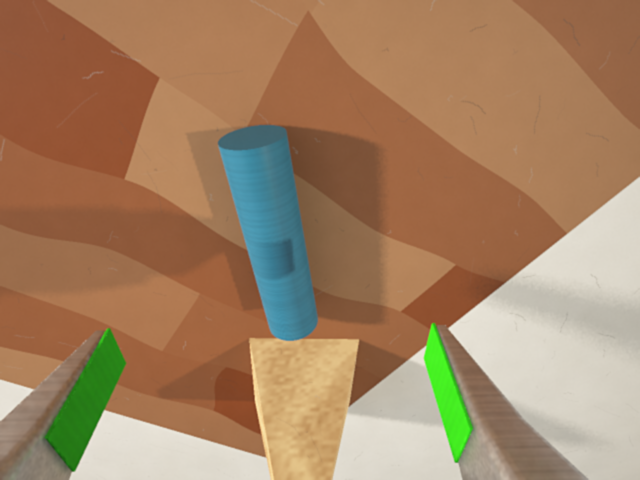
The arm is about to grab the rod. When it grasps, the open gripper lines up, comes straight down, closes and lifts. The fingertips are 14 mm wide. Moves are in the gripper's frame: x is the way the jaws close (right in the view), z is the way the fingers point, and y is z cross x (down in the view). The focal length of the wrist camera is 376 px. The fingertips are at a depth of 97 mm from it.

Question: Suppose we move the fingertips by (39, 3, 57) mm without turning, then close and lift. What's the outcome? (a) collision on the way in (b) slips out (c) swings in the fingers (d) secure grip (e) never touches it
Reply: a

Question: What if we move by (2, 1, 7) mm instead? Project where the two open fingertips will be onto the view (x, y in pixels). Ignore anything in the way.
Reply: (139, 328) and (427, 324)

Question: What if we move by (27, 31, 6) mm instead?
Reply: (241, 393) and (489, 388)

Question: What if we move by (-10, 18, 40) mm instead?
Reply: (151, 292) and (365, 289)

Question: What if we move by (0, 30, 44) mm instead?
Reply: (187, 307) and (386, 304)

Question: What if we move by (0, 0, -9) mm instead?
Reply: (102, 378) and (437, 372)

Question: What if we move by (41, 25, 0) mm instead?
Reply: (285, 400) and (549, 395)
